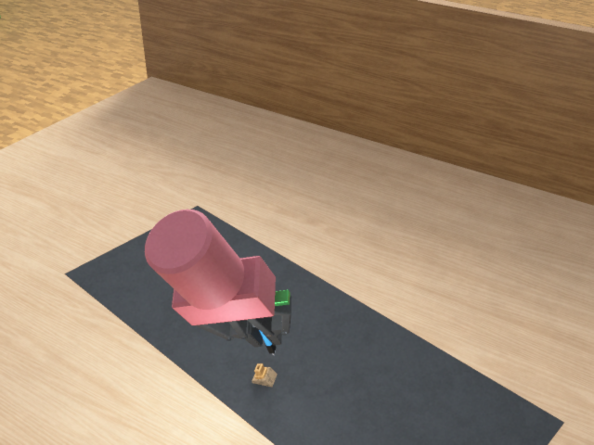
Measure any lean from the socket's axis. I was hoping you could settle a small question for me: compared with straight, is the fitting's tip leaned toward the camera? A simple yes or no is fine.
No

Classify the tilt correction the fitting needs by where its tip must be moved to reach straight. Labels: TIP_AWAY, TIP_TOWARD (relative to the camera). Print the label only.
TIP_TOWARD

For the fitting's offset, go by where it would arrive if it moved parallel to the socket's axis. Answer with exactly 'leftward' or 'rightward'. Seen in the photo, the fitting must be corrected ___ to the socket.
leftward

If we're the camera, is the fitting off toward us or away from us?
away from us

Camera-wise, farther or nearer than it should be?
Farther

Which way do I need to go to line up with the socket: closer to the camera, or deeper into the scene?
Closer to the camera.
